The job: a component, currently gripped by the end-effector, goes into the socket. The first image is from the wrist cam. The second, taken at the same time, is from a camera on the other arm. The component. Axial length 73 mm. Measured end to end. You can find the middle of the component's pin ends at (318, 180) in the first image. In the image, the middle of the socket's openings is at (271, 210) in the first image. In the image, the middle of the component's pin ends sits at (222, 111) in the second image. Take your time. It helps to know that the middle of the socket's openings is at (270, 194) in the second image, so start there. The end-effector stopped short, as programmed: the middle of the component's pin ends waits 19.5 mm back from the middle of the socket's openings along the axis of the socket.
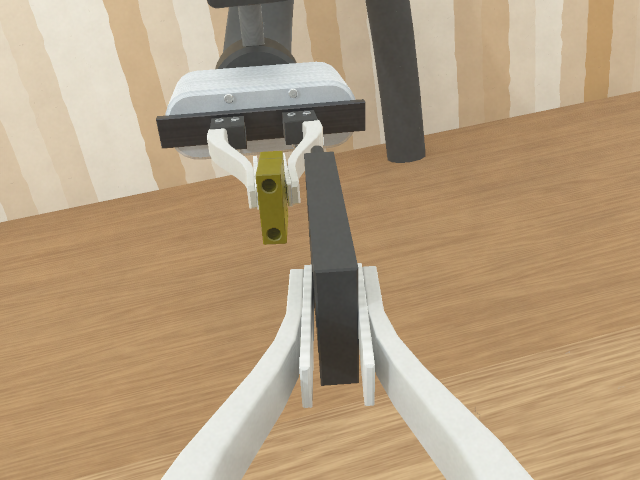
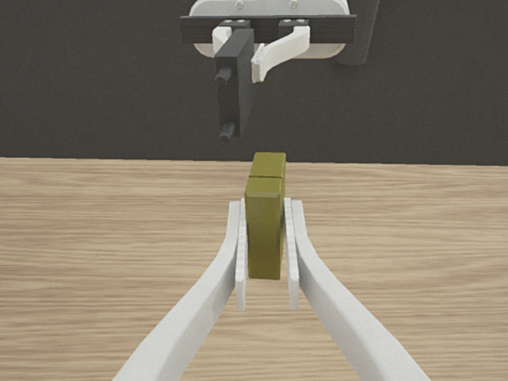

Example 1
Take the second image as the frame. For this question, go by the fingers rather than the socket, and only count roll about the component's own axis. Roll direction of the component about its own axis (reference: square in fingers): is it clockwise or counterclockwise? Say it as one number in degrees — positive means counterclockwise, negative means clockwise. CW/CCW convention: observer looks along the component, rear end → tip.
-0.1
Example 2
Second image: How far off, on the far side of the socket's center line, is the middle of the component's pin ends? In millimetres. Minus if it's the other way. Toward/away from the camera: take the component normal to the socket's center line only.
-13.1
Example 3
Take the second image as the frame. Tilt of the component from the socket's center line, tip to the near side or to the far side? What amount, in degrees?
1.7 deg to the near side
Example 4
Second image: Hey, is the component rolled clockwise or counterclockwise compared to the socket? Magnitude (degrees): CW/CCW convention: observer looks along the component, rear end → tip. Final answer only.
0.0 deg
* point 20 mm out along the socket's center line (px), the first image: (268, 237)
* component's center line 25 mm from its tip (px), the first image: (323, 218)
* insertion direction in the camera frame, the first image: [-0.03, -0.50, 0.86]
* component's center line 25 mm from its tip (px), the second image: (232, 90)
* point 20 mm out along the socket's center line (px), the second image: (275, 164)
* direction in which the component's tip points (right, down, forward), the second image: [-0.09, 0.49, -0.87]
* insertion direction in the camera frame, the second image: [-0.12, 0.51, -0.85]
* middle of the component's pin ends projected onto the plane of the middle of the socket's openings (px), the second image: (210, 134)
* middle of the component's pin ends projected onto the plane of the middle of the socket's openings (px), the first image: (317, 158)
